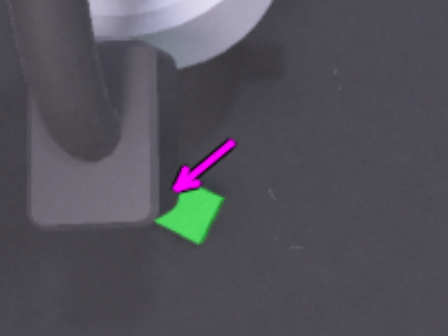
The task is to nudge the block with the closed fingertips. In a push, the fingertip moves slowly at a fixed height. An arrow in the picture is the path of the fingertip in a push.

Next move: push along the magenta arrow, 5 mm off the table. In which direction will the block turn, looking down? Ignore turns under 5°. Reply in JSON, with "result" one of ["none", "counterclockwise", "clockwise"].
{"result": "counterclockwise"}
